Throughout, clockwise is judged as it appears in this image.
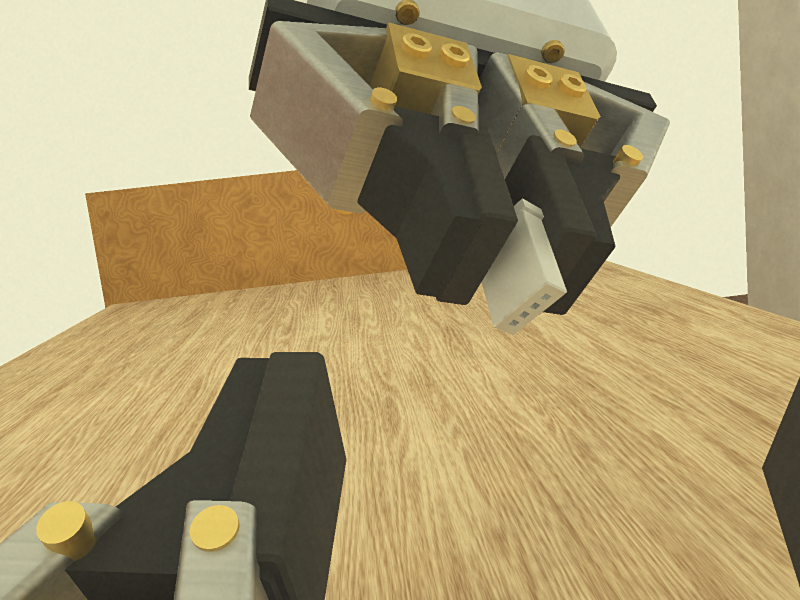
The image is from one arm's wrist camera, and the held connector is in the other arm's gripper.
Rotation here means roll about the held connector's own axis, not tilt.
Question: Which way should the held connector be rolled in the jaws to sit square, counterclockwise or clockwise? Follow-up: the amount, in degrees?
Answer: Counterclockwise, 19 degrees
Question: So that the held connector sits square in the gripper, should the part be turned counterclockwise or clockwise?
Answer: Counterclockwise
